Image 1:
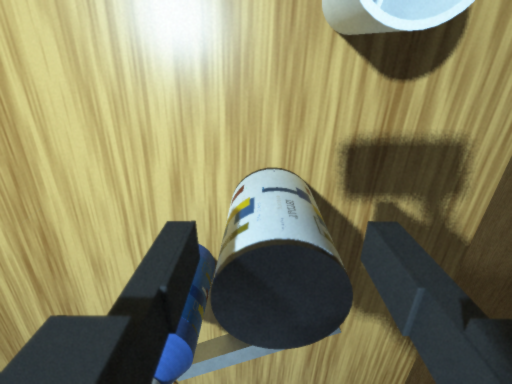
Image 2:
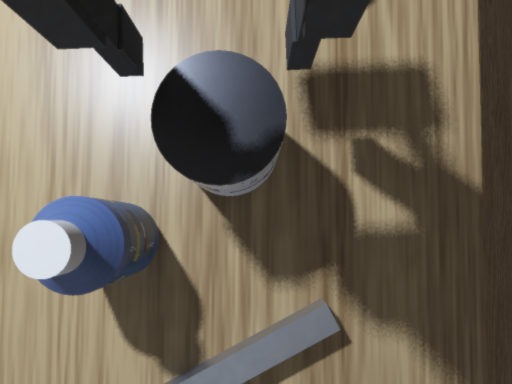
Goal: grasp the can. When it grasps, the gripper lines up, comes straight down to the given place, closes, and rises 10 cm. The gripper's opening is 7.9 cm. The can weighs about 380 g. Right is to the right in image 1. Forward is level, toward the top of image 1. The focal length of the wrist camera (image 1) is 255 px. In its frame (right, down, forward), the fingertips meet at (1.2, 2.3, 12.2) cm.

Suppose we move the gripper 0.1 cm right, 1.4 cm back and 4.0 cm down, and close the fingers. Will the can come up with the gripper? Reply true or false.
true

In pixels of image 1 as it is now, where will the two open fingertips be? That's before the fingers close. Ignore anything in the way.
(215, 222) and (338, 222)

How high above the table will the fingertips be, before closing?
6.6 cm
